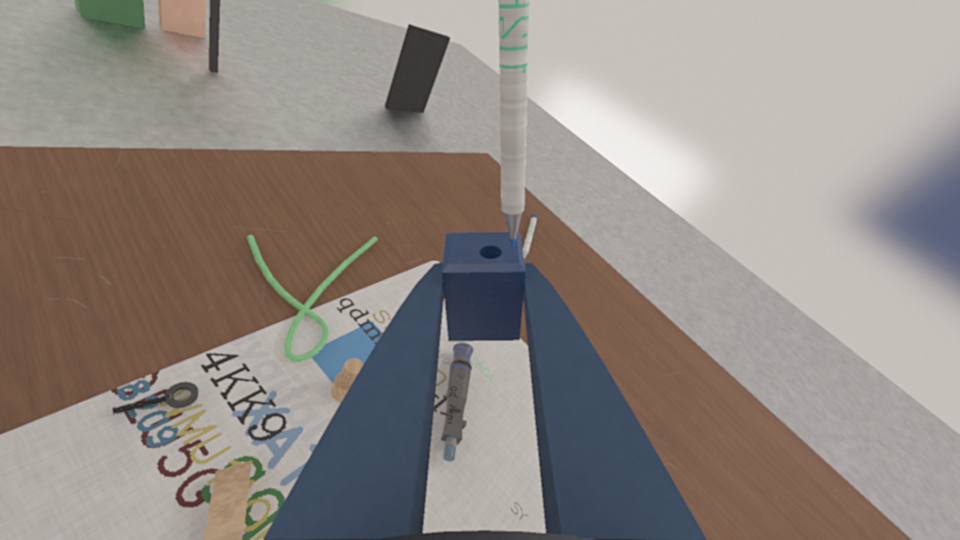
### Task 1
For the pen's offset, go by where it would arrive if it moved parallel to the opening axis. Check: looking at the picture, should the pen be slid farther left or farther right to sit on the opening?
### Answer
Farther left
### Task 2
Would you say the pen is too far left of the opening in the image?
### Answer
No
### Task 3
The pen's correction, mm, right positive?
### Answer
-9 mm
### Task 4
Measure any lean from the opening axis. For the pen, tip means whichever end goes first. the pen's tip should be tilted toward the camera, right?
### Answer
no
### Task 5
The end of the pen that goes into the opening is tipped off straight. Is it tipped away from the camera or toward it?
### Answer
toward
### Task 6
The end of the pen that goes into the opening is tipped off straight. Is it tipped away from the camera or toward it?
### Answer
toward
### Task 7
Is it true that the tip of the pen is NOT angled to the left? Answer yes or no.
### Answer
yes
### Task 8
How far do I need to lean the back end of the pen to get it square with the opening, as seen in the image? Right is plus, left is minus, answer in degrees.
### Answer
2°
